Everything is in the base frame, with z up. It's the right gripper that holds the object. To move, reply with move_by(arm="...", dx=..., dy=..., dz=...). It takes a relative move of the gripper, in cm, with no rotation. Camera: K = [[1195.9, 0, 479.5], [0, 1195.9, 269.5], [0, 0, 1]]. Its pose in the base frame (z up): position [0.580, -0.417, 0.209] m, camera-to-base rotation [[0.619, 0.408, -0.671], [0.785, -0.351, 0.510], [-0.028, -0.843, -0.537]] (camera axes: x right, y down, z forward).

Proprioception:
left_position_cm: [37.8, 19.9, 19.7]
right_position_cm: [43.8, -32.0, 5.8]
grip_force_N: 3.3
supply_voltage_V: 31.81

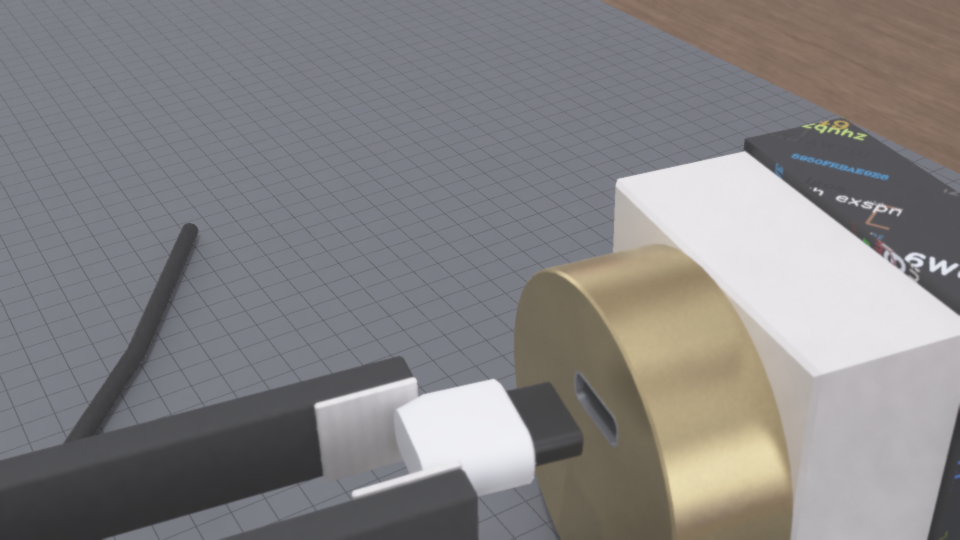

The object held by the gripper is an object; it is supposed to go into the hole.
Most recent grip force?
3.3 N
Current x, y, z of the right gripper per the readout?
[43.8, -32.0, 5.8]
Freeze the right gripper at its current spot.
move_by(arm="right", dx=0.0, dy=0.0, dz=0.0)
